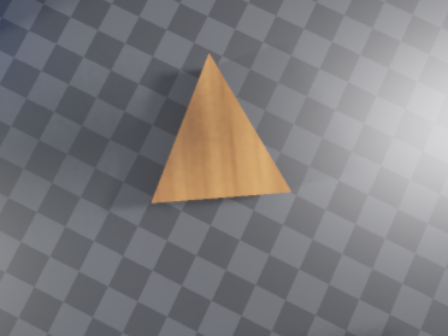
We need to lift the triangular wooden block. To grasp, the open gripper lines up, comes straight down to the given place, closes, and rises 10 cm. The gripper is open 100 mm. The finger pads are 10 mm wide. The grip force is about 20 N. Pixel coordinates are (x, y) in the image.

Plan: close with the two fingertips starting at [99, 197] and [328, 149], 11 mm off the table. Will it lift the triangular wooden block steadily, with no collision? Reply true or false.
true
